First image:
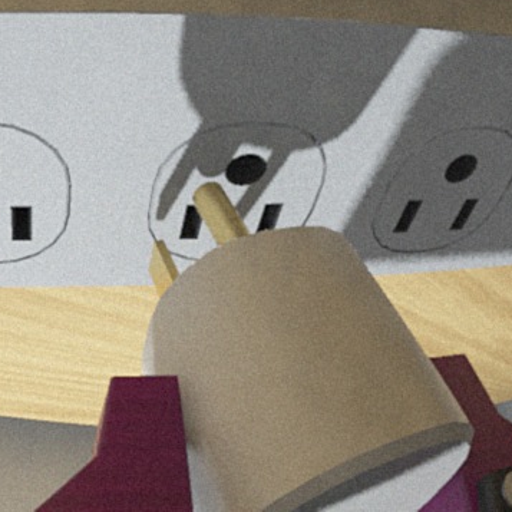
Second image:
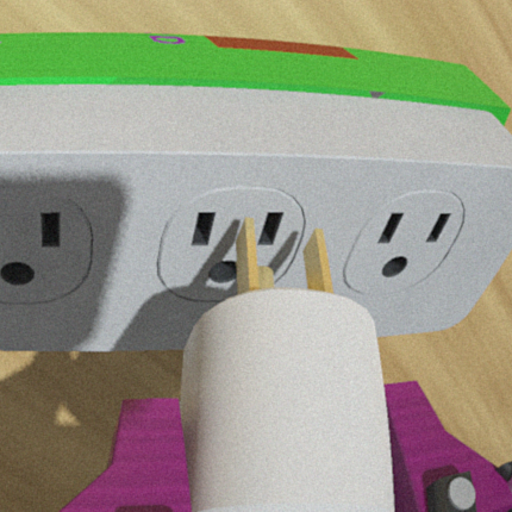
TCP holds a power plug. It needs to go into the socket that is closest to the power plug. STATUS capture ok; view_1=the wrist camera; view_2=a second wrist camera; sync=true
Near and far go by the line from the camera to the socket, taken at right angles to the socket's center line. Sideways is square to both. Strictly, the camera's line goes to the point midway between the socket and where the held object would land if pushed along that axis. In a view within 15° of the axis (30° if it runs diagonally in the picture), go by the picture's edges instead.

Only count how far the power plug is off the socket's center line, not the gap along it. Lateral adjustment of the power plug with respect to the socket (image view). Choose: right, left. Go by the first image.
Right

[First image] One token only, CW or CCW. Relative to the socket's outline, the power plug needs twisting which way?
CCW

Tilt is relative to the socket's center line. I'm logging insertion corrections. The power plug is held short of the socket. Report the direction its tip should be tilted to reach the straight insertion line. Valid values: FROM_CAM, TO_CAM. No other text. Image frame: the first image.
TO_CAM

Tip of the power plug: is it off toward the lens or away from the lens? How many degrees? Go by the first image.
Away from the lens, 2.4°

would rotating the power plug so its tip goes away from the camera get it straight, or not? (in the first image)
no

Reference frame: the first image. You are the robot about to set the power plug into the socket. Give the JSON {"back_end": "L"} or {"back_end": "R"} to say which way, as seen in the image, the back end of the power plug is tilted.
{"back_end": "R"}
